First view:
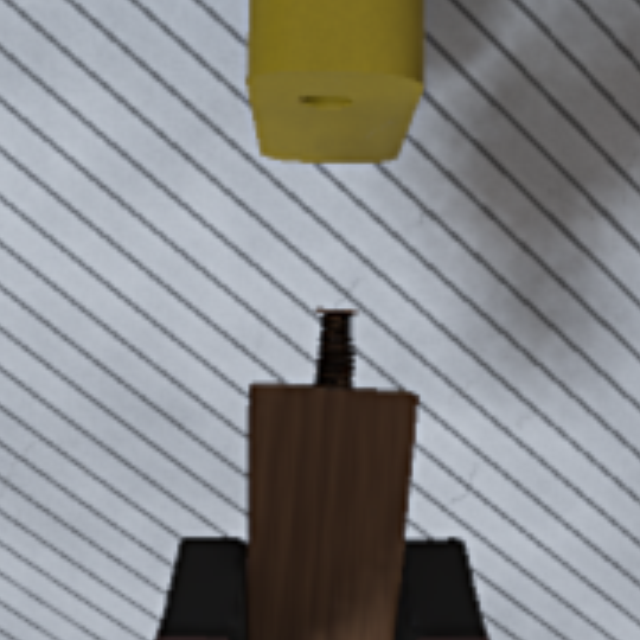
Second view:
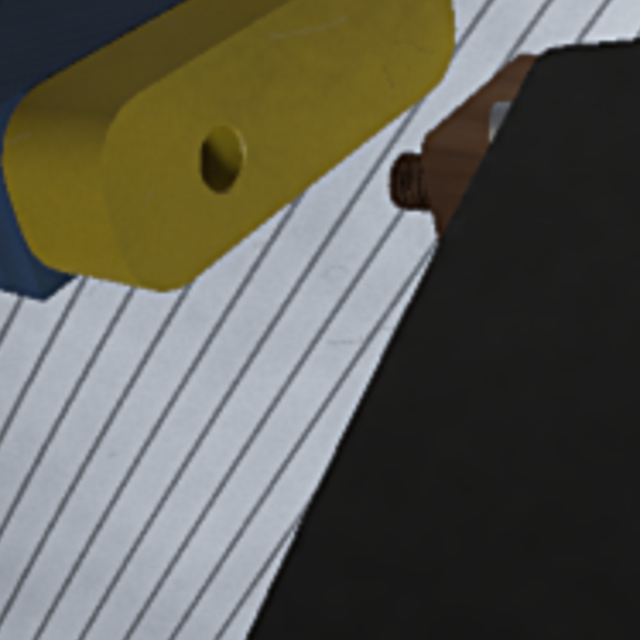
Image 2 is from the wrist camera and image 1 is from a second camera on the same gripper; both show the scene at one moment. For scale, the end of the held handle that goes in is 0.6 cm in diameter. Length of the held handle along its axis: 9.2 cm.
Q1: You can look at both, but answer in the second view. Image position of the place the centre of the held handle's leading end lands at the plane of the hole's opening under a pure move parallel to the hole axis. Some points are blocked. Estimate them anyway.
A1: (198, 156)

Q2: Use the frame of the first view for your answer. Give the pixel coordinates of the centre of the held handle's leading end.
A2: (337, 309)

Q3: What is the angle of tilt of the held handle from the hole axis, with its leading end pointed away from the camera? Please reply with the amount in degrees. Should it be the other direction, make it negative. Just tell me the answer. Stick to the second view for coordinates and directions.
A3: -3

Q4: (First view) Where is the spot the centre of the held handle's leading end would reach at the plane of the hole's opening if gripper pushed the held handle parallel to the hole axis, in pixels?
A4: (342, 96)

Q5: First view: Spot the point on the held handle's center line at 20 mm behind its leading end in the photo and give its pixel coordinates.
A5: (328, 462)

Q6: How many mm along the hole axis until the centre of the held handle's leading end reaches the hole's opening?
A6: 28.4 mm

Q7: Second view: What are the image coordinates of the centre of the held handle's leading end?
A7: (402, 180)

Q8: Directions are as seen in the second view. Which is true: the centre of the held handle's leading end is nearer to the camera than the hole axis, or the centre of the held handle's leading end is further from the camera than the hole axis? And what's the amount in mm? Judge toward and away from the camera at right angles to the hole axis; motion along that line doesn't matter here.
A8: 4.3 mm nearer

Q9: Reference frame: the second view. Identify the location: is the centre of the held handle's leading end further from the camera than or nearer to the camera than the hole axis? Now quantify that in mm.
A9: 4.3 mm nearer

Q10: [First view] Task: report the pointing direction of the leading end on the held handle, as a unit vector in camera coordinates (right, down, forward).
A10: [0.06, -1.00, 0.08]

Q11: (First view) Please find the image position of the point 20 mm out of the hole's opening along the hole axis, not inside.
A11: (322, 248)

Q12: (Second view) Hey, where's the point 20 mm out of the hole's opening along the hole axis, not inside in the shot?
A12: (361, 175)

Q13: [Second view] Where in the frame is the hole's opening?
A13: (223, 159)

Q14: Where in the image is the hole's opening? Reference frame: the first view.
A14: (325, 102)

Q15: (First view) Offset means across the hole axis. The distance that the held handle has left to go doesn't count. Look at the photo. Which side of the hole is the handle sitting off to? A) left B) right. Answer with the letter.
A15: B

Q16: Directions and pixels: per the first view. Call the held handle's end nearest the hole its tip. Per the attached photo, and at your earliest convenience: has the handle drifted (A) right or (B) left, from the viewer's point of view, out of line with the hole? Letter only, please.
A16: A

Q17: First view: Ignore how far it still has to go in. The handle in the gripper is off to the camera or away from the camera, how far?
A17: To the camera, 3.7 mm.

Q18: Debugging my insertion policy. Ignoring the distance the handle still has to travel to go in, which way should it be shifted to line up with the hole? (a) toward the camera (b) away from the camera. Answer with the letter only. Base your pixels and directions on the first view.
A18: b
